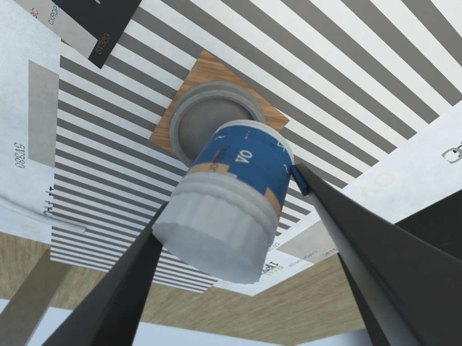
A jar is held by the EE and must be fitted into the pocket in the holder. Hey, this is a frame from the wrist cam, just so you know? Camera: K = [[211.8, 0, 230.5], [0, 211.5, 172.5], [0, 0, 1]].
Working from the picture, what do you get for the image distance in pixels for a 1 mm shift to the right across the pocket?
1.7

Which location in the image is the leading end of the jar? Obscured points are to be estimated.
[251, 154]

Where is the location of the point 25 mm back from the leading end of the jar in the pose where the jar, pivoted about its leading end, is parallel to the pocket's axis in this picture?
[259, 185]

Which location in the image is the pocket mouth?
[218, 139]

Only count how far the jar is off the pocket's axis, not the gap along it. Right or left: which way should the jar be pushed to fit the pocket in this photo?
It should be pushed to the left.

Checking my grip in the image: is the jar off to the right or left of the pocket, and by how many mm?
Right, 17.6 mm

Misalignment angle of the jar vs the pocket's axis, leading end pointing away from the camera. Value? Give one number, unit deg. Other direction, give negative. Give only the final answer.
-9

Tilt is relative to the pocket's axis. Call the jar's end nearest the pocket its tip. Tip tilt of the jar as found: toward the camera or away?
As found, the tip is tilted 9° toward the camera.

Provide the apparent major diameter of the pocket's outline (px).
81 px

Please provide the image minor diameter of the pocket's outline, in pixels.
73 px

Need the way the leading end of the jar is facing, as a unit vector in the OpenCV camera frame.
[0.36, -0.69, 0.62]

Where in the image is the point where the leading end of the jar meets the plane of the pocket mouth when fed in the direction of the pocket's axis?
[247, 136]

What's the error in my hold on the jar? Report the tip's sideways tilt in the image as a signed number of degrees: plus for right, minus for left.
25°

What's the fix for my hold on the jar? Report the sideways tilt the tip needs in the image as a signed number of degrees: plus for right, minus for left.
-25°

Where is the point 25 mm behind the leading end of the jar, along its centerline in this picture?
[235, 189]
